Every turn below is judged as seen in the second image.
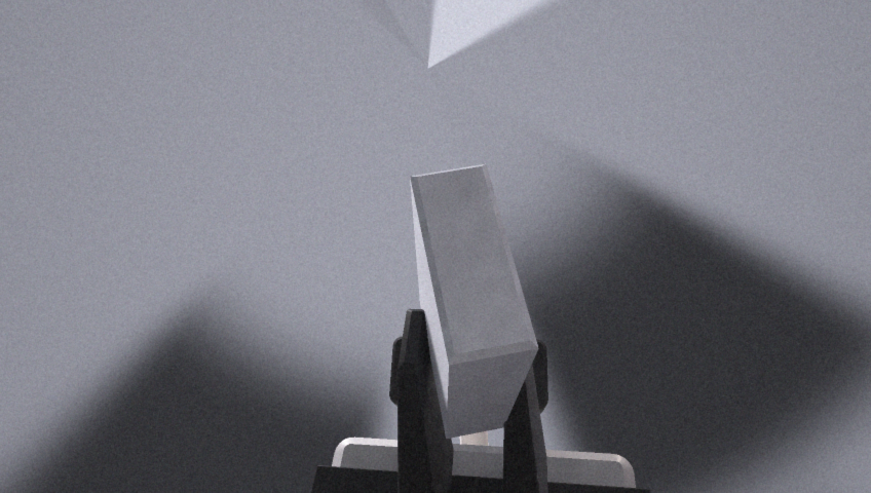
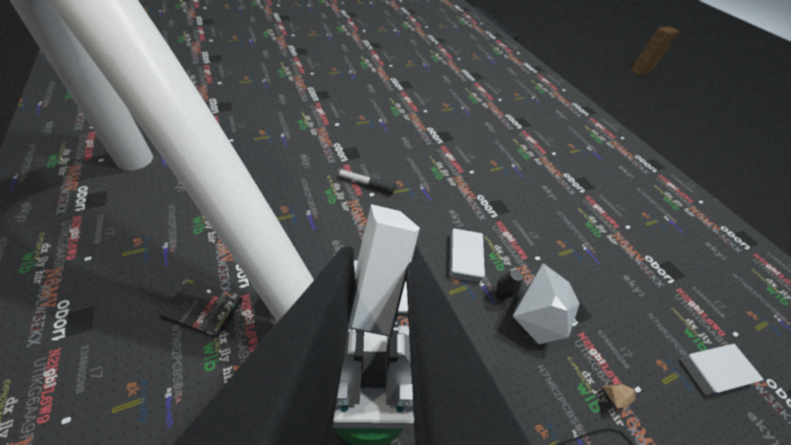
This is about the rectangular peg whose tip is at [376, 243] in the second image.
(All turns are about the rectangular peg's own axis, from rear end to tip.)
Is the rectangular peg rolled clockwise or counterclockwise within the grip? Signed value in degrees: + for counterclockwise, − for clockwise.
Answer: -15
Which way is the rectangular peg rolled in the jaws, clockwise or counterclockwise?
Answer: Clockwise
